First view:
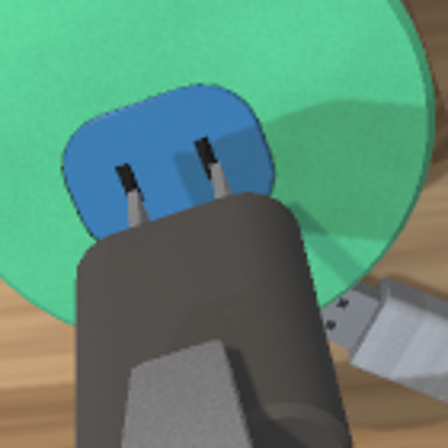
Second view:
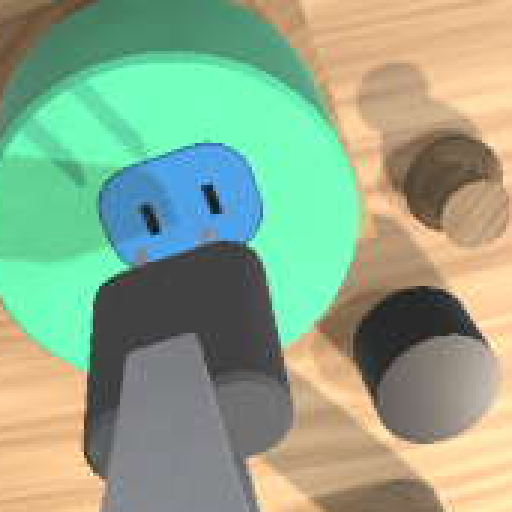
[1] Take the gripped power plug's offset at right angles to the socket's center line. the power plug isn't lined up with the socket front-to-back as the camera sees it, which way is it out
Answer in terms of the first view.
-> forward, toward the camera
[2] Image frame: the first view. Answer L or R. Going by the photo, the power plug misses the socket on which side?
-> R
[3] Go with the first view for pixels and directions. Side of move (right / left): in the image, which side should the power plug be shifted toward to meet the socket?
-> Left
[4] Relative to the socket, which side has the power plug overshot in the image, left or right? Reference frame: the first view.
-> Right
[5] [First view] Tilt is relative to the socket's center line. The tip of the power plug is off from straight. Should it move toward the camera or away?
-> away
